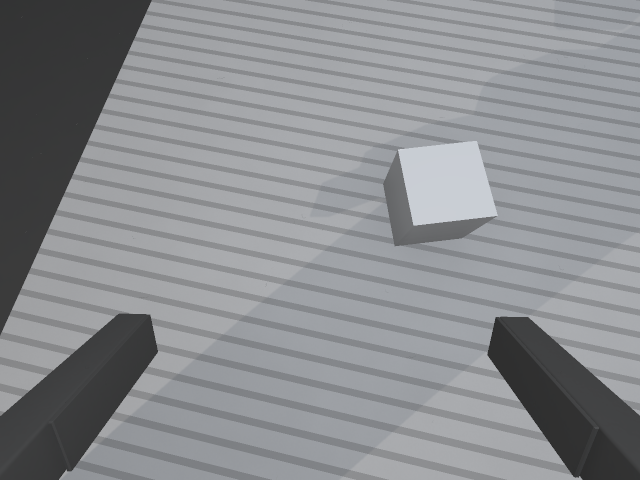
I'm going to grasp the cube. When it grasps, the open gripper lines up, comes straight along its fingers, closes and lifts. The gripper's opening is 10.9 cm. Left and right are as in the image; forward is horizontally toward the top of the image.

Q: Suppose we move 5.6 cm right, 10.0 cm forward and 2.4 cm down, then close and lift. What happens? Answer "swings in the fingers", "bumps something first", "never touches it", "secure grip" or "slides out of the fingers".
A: never touches it

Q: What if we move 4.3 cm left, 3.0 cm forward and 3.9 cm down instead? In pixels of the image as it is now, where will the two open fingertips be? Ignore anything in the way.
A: (113, 264) and (346, 265)

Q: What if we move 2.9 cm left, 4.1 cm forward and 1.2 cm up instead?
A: (63, 201) and (400, 203)

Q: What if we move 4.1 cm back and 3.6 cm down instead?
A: (186, 436) and (458, 439)
